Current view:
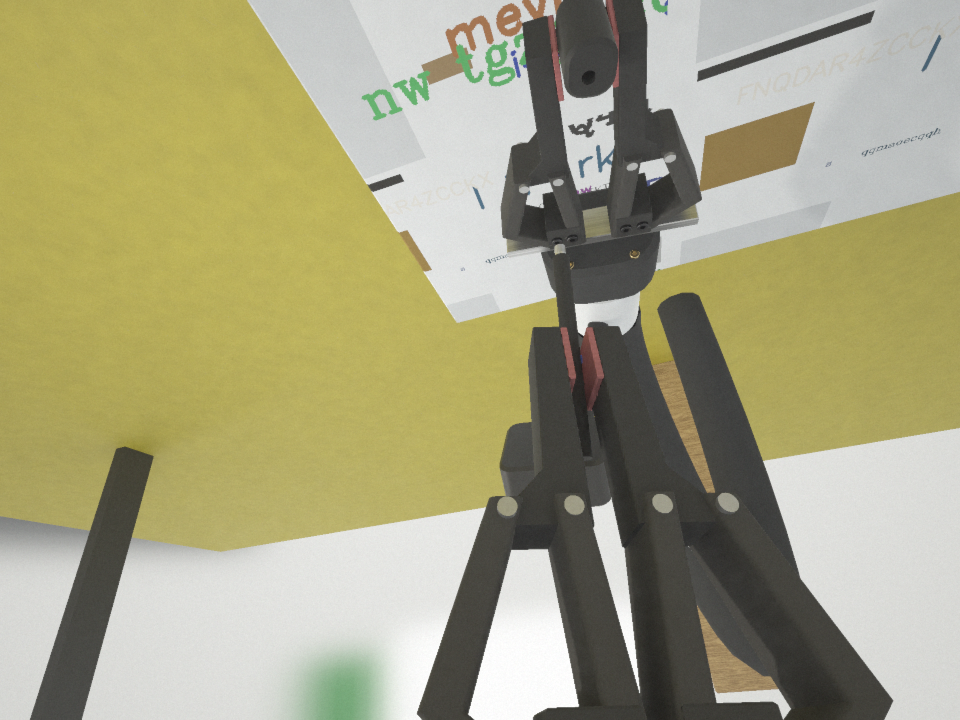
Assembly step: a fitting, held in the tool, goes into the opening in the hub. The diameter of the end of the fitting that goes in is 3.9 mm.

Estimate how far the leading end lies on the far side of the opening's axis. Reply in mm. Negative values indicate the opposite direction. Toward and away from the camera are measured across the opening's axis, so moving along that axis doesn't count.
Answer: 40.4
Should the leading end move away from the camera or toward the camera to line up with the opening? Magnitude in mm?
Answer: Toward, 40.4 mm
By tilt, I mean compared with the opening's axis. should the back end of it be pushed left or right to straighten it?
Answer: right
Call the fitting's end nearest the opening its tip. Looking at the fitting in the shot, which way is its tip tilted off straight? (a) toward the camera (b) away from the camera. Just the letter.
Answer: a
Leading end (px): (559, 247)
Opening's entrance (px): (588, 77)
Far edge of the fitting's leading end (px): (560, 250)
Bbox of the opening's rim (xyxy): [581, 70, 596, 84]
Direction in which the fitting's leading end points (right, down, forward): [-0.02, -0.91, 0.41]
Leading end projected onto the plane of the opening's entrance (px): (552, 192)
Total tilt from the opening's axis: 6 degrees
